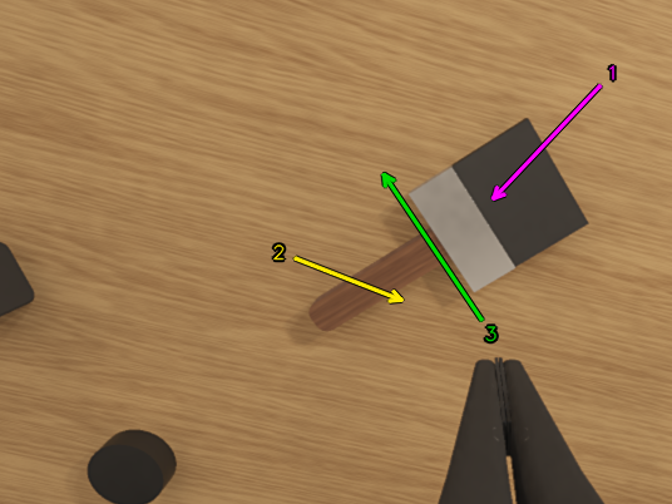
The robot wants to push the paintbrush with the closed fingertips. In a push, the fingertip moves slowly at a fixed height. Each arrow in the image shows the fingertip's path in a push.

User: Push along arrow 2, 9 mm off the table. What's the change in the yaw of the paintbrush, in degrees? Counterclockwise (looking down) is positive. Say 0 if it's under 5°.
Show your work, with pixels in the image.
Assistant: The push goes from [295, 258] to [401, 299].
In the image, it goes mostly right.
The center of mass is at [459, 230].
The push's line passes below the center of mass.
Pushing right, below the center of mass, turns it counterclockwise.
Answer: 21
